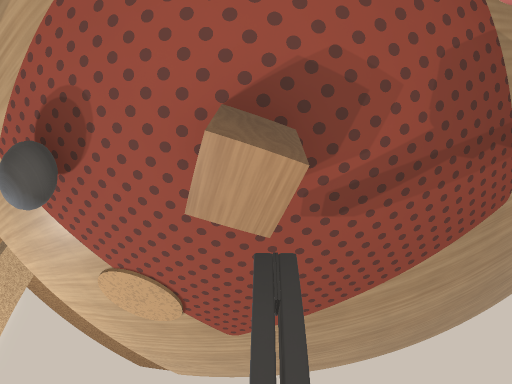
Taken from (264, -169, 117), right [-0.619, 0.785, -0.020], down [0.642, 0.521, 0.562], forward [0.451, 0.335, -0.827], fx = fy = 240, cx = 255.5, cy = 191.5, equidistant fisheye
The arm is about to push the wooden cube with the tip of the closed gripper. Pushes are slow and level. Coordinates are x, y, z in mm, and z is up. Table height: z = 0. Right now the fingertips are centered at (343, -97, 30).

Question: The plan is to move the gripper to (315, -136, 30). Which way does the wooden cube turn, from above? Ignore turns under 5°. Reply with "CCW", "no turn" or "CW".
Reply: CCW

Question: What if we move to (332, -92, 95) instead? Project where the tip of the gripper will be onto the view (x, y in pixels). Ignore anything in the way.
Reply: (306, 373)

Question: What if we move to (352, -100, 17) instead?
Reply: (259, 251)

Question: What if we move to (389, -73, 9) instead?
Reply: (256, 281)

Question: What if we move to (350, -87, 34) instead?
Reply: (278, 280)
